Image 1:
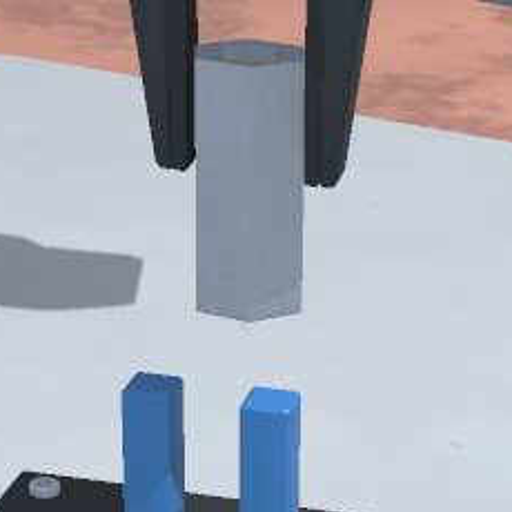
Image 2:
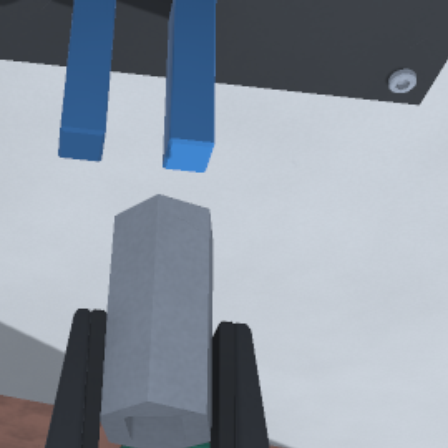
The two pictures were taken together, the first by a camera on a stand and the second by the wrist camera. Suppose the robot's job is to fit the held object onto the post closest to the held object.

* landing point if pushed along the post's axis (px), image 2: (167, 156)
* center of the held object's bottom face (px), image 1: (248, 302)
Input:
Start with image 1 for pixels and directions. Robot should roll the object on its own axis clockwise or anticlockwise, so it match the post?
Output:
clockwise
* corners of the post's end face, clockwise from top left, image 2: (172, 143), (211, 147), (202, 172), (165, 168)
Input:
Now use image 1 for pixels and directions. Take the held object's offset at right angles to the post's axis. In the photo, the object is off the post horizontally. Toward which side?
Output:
The left side
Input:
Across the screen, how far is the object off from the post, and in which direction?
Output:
2.8 mm to the left
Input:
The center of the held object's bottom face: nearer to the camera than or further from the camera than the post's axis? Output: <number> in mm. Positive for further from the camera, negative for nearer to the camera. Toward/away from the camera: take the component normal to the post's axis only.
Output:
0.6
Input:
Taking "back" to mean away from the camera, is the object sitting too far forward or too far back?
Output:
too far back
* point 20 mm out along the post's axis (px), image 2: (184, 278)
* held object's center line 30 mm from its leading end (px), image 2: (155, 428)
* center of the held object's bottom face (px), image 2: (164, 228)
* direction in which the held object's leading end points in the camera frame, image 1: [-0.04, 0.90, 0.44]
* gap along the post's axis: 12.2 mm
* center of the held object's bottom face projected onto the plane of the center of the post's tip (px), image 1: (248, 395)
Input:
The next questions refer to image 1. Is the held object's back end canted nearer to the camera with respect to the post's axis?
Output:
no
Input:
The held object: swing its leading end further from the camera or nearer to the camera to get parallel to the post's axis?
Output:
further
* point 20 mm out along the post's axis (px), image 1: (272, 244)
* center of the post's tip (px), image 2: (187, 158)
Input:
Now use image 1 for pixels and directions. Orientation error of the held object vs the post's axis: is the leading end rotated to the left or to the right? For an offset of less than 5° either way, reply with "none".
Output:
none
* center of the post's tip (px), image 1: (270, 397)
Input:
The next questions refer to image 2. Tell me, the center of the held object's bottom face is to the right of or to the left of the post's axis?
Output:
left
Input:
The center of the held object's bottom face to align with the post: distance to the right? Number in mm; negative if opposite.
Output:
2.8
